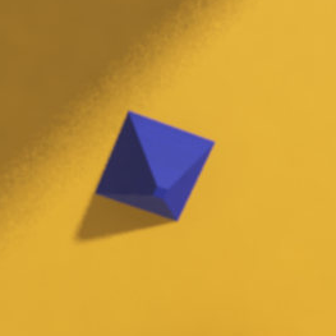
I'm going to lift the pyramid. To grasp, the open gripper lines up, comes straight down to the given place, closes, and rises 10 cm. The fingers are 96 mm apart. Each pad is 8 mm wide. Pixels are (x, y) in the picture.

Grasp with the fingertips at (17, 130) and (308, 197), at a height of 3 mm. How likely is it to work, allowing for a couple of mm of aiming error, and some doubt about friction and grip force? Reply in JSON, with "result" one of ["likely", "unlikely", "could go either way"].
{"result": "could go either way"}
